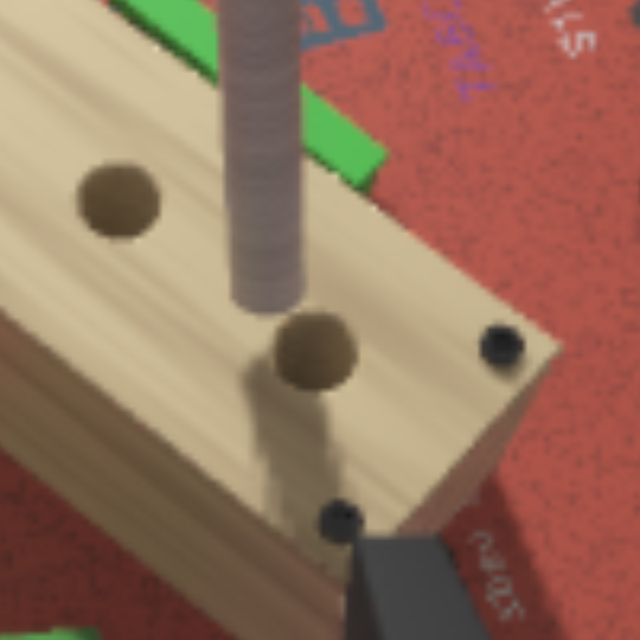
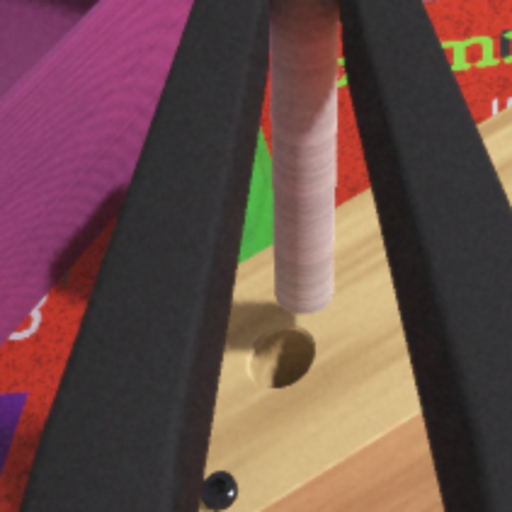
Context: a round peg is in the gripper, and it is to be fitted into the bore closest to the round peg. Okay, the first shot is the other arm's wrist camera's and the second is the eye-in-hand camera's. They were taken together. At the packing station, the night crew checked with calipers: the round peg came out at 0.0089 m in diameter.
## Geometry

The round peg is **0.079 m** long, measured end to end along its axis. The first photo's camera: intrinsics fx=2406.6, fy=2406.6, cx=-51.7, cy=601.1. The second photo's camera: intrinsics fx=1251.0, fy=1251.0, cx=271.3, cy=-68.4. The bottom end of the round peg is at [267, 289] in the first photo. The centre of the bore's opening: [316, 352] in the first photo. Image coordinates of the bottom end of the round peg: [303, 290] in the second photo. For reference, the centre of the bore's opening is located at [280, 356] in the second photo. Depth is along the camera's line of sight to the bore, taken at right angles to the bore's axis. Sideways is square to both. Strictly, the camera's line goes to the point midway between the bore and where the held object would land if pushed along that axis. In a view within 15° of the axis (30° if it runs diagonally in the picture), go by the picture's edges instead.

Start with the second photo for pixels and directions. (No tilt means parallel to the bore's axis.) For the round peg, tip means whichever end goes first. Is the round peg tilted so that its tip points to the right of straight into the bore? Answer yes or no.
no
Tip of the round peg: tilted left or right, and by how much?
Left by 17.7°
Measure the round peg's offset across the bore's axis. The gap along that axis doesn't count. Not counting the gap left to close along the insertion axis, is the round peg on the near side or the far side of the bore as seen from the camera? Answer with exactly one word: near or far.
far
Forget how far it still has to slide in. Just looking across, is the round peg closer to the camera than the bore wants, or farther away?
farther away
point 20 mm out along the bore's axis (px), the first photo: [345, 269]
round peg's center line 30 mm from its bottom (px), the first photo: [260, 89]
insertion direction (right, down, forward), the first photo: [-0.02, 0.37, 0.93]
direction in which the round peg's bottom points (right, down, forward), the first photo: [0.13, 0.62, 0.78]
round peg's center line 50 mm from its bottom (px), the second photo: [304, 31]
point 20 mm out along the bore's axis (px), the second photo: [234, 274]
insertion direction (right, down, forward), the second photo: [0.34, 0.77, 0.54]
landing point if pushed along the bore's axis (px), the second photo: [320, 323]
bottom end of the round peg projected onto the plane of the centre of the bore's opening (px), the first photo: [258, 322]
